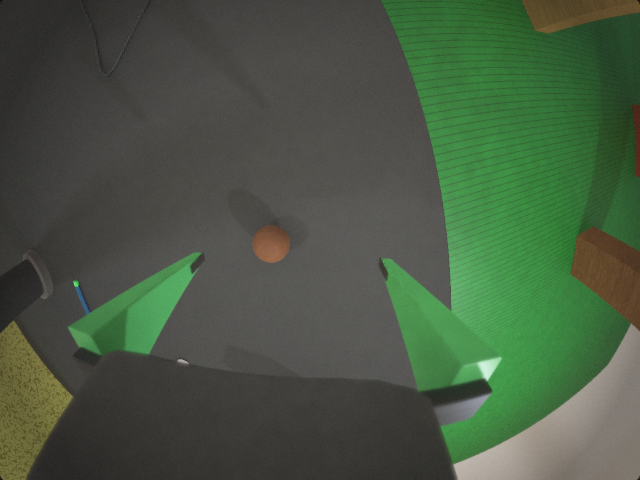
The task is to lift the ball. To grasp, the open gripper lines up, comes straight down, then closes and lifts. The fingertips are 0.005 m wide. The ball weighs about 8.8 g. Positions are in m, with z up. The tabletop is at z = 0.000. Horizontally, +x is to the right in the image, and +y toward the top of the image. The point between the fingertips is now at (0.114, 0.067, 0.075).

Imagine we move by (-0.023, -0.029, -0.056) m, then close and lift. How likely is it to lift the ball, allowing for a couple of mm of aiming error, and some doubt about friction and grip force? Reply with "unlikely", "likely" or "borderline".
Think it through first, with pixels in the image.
Open fingertips: (213, 258) and (332, 262)
Their height above the table: 0.019 m
Way in: clear.
The fingers overlap it by 0.007 m from their tips.
They meet a corner or a slope.
That's too steep for friction to hold.
Answer: unlikely

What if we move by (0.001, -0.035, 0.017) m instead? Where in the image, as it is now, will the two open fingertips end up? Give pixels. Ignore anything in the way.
(208, 320) and (379, 327)

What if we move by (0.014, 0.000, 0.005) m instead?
(222, 260) and (403, 265)

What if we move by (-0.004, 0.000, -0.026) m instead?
(215, 239) and (364, 244)

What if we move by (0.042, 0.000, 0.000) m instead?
(272, 256) and (443, 259)
